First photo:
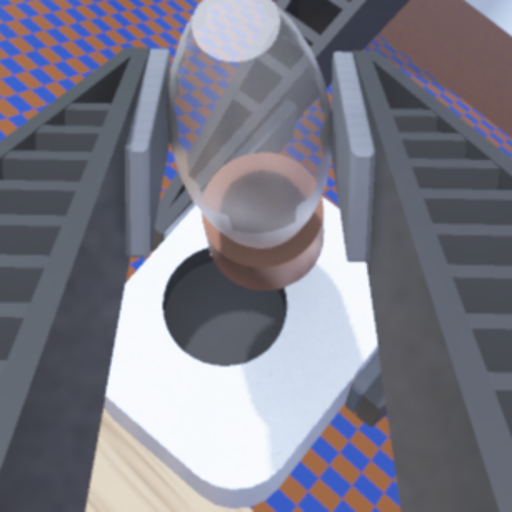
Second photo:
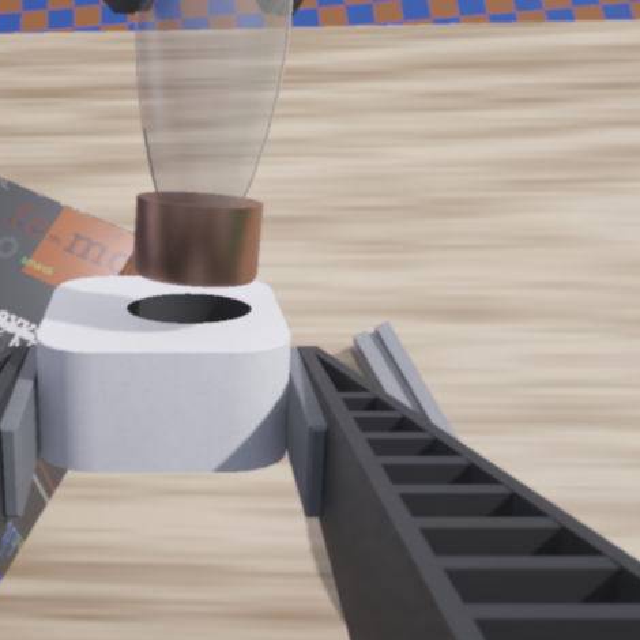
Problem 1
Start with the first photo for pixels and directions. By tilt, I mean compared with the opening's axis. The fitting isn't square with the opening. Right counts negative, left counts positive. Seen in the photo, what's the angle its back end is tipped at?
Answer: 4°

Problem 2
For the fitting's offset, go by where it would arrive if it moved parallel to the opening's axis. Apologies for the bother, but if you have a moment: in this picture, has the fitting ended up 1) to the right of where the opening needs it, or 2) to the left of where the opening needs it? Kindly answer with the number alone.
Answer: 1

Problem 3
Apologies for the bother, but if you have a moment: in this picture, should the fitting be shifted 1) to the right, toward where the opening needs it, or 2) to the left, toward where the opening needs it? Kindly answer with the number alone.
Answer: 2

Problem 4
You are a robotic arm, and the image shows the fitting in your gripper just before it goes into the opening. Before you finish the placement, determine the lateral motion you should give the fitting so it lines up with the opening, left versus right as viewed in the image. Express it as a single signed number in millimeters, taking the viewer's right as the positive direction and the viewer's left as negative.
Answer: -6 mm

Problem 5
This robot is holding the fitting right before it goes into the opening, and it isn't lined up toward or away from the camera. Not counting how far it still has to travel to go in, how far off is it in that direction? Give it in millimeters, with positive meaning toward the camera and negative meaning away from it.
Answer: -8 mm

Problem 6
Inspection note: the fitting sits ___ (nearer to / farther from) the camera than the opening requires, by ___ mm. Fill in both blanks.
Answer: Farther from, 8 mm
